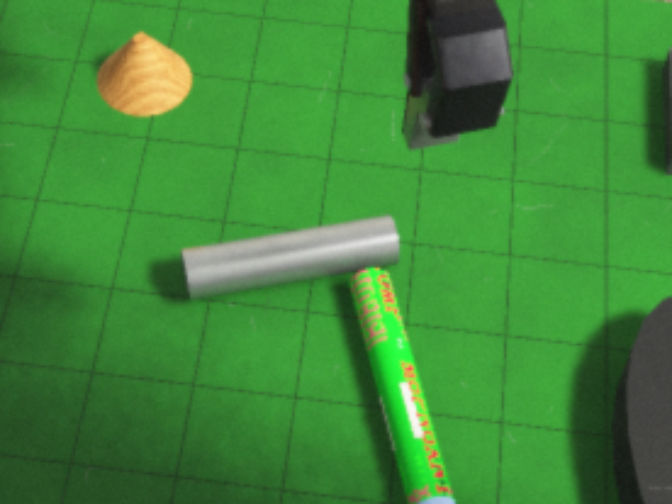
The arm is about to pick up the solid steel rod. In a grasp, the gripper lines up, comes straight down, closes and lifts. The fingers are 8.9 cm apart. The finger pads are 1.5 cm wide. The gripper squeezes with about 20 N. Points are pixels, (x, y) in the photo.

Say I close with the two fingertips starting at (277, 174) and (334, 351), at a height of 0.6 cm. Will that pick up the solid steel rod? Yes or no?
Yes
